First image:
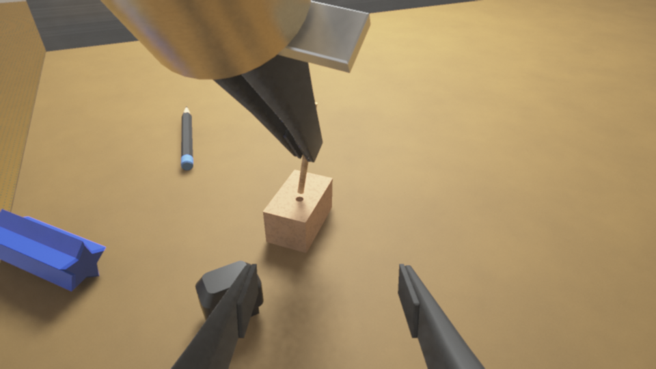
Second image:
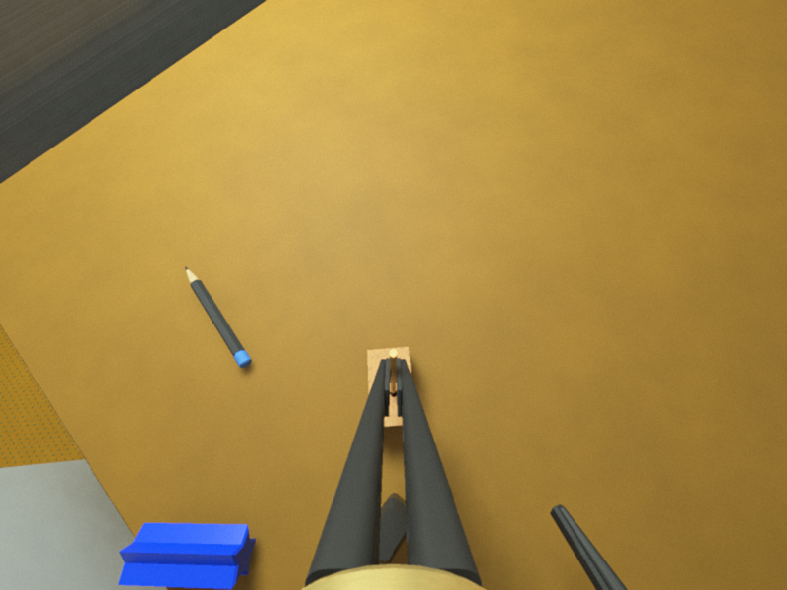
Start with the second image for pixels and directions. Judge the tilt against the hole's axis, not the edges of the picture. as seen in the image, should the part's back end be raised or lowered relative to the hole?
it should be lowered.

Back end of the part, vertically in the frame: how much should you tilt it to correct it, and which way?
11°, down

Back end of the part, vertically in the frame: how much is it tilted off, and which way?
11°, up

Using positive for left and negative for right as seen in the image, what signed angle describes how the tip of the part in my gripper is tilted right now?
4°

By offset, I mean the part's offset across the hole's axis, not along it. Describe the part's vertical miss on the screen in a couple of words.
Too far up

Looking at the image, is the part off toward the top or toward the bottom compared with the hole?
It's off toward the top of the image.

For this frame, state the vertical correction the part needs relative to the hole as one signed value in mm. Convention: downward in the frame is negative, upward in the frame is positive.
-2 mm
